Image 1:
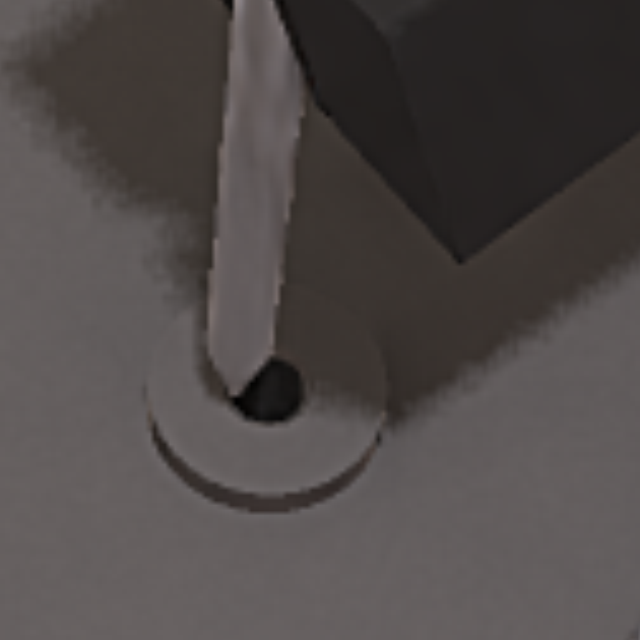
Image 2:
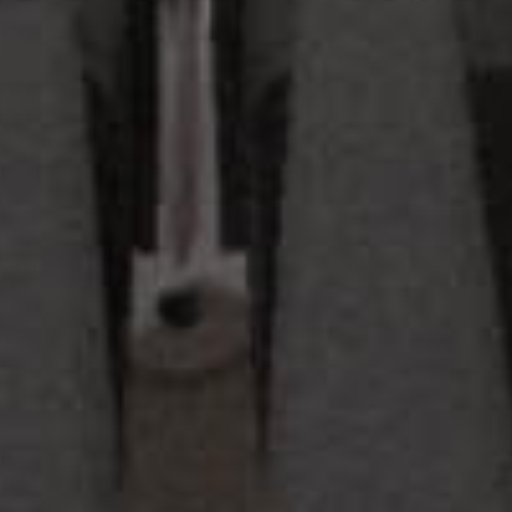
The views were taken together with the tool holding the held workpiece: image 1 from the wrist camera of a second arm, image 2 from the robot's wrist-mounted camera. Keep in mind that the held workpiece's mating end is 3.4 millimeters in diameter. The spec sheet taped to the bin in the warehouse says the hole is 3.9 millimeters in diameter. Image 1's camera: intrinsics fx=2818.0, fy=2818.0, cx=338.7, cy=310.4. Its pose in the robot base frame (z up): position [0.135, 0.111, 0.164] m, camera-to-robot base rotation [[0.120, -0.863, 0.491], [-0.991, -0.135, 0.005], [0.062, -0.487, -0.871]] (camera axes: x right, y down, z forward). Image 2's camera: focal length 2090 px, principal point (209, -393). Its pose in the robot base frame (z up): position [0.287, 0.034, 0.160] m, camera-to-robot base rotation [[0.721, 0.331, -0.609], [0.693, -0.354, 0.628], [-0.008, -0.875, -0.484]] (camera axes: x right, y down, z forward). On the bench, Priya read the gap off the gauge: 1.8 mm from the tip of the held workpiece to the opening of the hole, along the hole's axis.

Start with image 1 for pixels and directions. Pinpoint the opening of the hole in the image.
(268, 386)
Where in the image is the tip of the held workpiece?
(234, 393)
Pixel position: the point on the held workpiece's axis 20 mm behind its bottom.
(256, 174)
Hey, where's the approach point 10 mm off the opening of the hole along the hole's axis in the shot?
(276, 291)
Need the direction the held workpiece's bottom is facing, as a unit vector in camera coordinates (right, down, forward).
[-0.08, 0.52, 0.85]
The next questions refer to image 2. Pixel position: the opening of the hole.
(181, 306)
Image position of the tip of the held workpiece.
(180, 267)
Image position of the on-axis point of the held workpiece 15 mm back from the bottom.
(181, 128)
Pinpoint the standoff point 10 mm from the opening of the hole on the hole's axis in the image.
(179, 212)
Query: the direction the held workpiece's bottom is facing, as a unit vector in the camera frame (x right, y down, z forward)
[-0.01, 0.85, 0.52]
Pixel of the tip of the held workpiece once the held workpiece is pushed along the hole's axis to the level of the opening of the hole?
(180, 283)
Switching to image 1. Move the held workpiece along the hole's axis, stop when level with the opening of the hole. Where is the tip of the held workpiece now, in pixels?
(233, 409)
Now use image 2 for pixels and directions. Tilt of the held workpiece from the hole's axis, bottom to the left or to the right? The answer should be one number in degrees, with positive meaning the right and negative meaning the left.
-1
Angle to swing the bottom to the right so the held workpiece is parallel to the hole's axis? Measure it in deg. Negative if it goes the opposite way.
1
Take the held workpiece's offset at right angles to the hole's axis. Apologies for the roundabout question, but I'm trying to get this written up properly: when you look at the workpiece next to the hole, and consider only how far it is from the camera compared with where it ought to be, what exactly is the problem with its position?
It's too far from the camera
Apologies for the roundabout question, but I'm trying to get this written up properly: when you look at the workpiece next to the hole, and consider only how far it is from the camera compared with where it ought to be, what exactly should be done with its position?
Move it closer to the camera
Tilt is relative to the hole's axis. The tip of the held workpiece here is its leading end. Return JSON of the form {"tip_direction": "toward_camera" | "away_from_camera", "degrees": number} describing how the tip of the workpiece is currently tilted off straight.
{"tip_direction": "away_from_camera", "degrees": 2}
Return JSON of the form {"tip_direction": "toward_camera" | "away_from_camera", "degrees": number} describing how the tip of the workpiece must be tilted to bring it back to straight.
{"tip_direction": "toward_camera", "degrees": 2}
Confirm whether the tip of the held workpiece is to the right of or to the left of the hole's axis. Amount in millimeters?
0.0 mm
